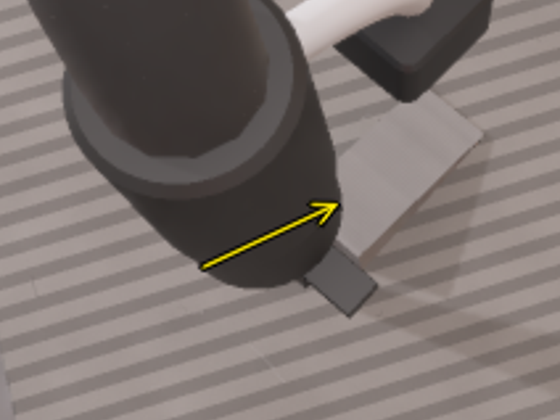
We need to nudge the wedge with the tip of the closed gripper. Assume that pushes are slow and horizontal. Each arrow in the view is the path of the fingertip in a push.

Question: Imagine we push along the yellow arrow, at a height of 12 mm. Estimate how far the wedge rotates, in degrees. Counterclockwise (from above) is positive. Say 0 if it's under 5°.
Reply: 0

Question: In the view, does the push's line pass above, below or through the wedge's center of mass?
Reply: Through it

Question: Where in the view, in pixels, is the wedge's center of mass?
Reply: (375, 187)

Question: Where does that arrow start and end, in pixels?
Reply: From (203, 267) to (335, 205)
